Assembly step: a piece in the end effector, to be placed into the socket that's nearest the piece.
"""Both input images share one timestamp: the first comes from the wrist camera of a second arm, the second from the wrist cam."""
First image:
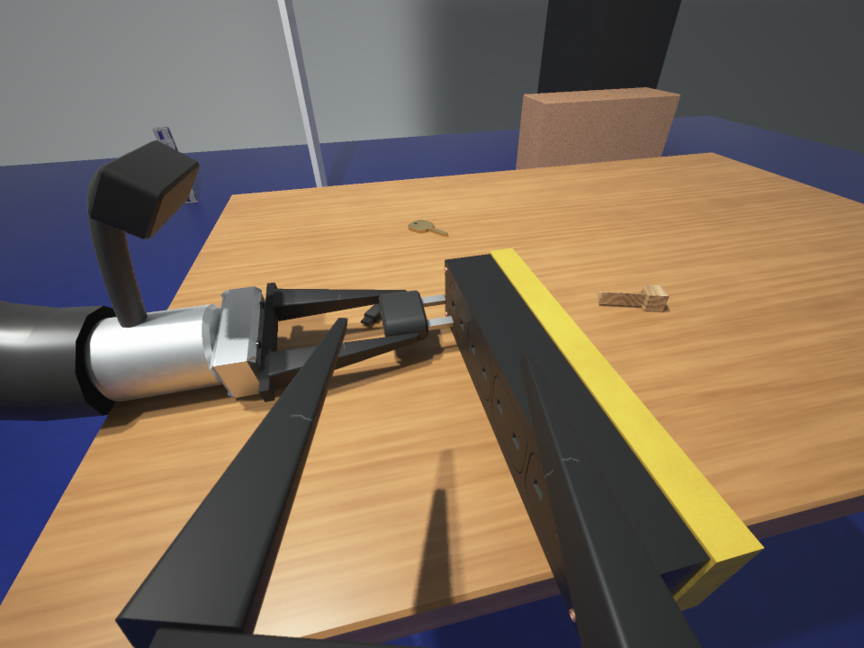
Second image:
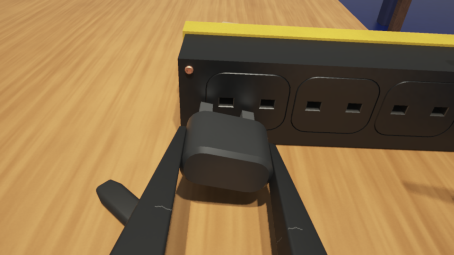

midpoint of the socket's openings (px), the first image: [457, 314]
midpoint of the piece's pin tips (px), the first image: [449, 309]
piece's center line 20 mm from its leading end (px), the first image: [421, 314]
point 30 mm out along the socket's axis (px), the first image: [414, 321]
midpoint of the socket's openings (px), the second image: [246, 103]
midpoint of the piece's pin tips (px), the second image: [226, 109]
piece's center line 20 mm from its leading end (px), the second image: [226, 132]
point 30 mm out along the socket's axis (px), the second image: [250, 138]
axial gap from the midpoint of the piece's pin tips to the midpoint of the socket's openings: 3 mm
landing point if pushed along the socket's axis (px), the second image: [226, 106]
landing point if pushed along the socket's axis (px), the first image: [453, 309]
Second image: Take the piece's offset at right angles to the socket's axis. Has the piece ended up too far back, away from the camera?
Yes
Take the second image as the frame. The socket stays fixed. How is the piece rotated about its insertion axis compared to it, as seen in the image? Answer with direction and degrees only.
clockwise 11.0 degrees
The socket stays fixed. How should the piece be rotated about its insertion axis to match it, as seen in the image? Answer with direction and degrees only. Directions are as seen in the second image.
counterclockwise 11.0 degrees
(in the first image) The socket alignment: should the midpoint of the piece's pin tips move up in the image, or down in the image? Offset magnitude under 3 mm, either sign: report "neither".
down
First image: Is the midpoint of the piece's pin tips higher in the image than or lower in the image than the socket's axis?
higher
